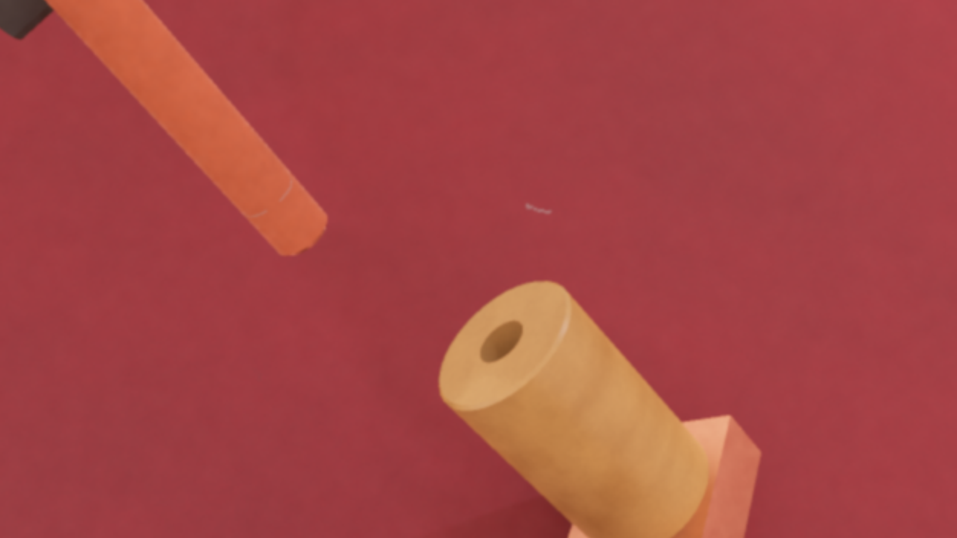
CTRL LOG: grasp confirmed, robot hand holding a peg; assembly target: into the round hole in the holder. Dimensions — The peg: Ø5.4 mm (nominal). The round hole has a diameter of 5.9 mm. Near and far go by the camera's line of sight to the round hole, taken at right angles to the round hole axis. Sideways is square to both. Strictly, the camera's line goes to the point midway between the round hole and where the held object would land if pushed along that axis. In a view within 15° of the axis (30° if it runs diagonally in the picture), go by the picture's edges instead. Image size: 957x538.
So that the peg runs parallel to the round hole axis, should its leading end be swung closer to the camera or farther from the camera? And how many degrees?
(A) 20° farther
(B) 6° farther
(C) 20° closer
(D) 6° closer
D
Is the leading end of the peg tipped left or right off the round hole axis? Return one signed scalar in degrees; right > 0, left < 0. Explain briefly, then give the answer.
Leading end at (305, 237)
20 mm back along its center line: (149, 61)
If it were straight, that would be at (133, 68)
The difference has a component of 17.5 px right
At about 12.74 px/mm, that's 17.5 / 12.74 = 1.4 mm
Its tail end leans asin(1.4 / 20) = 4° that way, so its leading end points left
Final answer: -4
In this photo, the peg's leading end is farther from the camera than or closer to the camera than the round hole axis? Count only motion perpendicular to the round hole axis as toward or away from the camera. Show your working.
Leading end at (305, 237), round hole at (501, 341)
Gap along the axis ≈ 26.1 mm
Pushed straight in, it lands at (482, 409)
Its miss has a component of 35.5 px closer to the camera
Scale that way ≈ 4.97 px/mm
Offset = 35.5 / 4.97 = 7.1 mm
Final answer: closer
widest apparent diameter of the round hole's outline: 54 px
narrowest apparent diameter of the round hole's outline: 27 px
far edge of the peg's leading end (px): (299, 229)
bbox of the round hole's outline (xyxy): [479, 320, 523, 362]
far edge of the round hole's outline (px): (491, 332)
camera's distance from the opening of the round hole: 11.3 cm
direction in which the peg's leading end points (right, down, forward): [0.49, 0.65, 0.58]
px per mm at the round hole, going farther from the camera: 4.7
